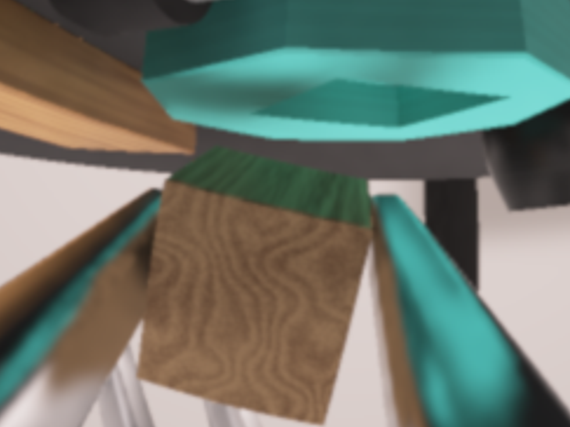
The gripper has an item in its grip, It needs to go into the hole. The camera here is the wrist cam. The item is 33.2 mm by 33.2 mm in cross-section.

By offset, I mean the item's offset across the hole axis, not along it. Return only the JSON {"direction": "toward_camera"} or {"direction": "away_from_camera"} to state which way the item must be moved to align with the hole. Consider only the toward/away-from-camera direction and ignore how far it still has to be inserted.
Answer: {"direction": "away_from_camera"}

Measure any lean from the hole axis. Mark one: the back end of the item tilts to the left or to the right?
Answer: left

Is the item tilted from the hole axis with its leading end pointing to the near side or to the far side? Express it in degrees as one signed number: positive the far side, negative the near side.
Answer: -17

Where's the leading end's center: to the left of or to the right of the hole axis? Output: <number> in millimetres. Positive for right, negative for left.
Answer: -18.0

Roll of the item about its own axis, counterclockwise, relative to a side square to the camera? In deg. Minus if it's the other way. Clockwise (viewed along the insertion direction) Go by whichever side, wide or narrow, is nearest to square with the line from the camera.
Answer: 5

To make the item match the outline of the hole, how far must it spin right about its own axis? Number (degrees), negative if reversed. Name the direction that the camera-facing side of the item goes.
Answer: 30

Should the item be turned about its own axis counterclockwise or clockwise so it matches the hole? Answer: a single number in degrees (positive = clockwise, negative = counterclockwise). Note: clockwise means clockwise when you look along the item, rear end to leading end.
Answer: 30
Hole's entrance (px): [375, 108]
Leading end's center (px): [280, 180]
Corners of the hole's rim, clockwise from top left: [249, 114], [339, 76], [512, 96], [397, 128]
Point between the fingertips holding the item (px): [272, 227]
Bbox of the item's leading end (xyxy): [168, 145, 371, 225]
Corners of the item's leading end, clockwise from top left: [168, 177], [216, 145], [367, 179], [371, 225]
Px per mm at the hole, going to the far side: 1.0
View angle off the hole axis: 79°
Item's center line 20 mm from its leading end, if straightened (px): [280, 289]
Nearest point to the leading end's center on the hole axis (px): [377, 183]
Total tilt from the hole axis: 21°
